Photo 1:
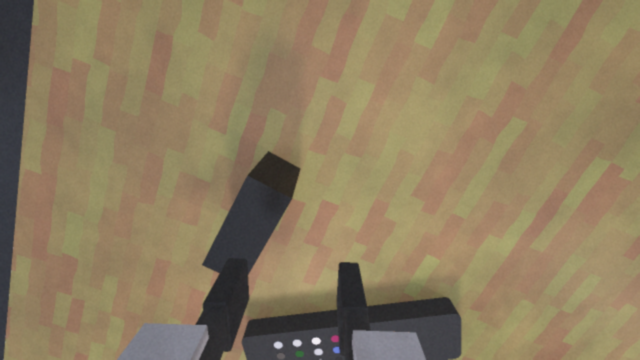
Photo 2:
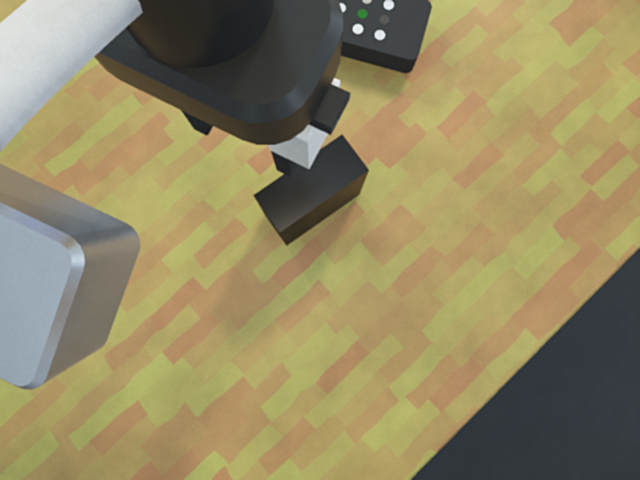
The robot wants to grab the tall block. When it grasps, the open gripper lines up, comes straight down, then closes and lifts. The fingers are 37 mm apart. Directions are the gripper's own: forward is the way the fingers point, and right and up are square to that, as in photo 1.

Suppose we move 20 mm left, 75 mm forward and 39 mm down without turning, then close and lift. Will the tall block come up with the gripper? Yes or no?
No

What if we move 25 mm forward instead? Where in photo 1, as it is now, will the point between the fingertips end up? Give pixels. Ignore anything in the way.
(298, 248)

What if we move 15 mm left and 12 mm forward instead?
(262, 263)

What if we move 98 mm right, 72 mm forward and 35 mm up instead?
(462, 164)

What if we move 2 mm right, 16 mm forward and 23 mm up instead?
(300, 215)
